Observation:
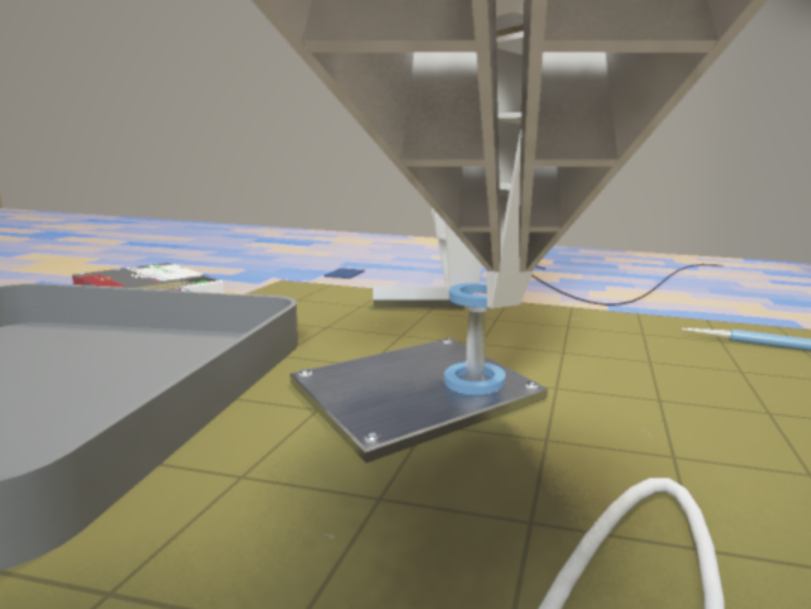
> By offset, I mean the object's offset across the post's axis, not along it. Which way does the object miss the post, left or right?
right
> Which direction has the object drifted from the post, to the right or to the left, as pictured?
It has drifted to the right.
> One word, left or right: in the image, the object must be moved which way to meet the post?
left
